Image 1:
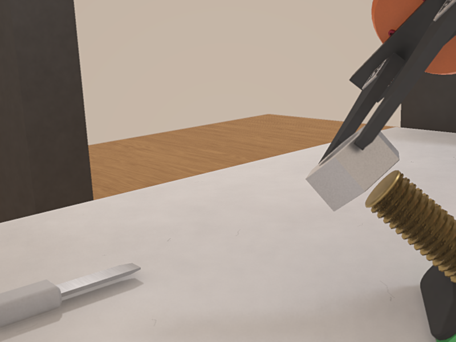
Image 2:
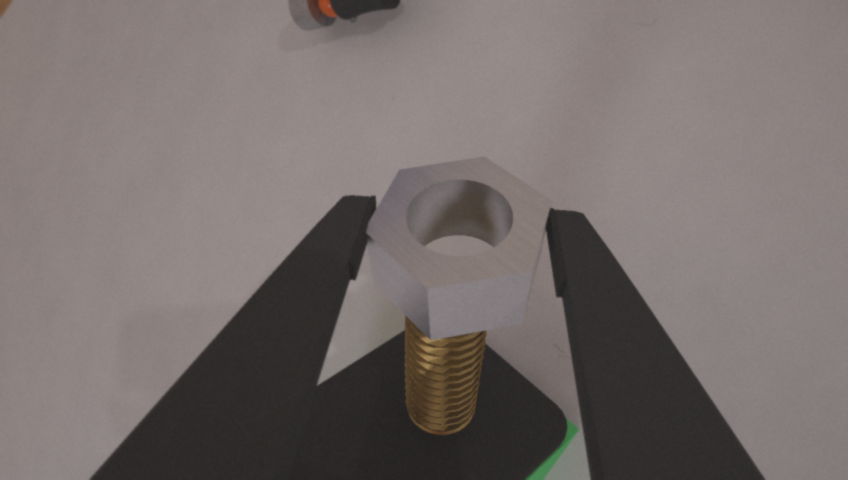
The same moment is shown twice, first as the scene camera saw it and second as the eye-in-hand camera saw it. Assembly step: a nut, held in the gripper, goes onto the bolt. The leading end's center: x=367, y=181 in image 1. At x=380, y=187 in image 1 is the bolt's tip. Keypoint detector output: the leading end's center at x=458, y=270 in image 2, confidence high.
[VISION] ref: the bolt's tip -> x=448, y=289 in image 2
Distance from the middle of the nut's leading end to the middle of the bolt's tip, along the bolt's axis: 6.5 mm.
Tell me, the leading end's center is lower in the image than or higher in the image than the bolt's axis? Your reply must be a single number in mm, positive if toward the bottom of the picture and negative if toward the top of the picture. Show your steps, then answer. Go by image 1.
Leading end at x=367, y=181, bolt at x=380, y=187
Gap along the axis ≈ 6.5 mm
Pushed straight on, it lands at x=377, y=190
Its miss has a component of 4.4 px toward the bottom of the picture
Scale that way ≈ 2.13 px/mm
Offset = 4.4 / 2.13 = 2.1 mm
Answer: 2.1
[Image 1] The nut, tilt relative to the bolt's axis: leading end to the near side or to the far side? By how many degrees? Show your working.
If it were straight, the nut would be seen about 80° from end-on
It's seen about 82° from end-on
Its rear end leans 82 - 80 = 2° to the far side, so its leading end points to the near side
Answer: Near side, 2°
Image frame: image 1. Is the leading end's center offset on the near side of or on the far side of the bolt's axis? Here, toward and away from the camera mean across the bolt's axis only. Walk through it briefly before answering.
Image 1: leading end at x=367, y=181, bolt at x=380, y=187
Image 2: leading end at x=458, y=270, bolt at x=448, y=289
Let g be the gap along the axis, d the offset away from image 1's camera, and s the offset downward in image 1
s ≈ 2.0 mm
In image 1 it looks 6.6 mm out along the axis: 0.98 g + 0.2 d = 6.6
In image 2 it looks 2.3 mm across the axis (right is positive): 0.82 d + 0.57 s = 2.3
Solving: g = 6.4 mm, d = 1.4 mm
Answer: Far side
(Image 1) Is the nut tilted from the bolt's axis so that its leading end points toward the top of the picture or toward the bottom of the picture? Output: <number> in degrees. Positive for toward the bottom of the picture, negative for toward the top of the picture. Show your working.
Leading end at x=367, y=181
20 mm back along its center line: x=339, y=149
If it were straight, that would be at x=335, y=154
The difference has a component of 6.0 px toward the top of the picture
At about 2.12 px/mm, that's 6.0 / 2.12 = 2.8 mm
Its rear end leans asin(2.8 / 20) = 8° that way, so its leading end points toward the bottom of the picture
Answer: 8
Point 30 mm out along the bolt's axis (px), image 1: x=332, y=146
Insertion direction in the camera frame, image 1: [0.76, 0.65, -0.01]
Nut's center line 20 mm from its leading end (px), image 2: x=459, y=216
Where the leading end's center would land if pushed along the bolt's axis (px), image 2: x=457, y=287
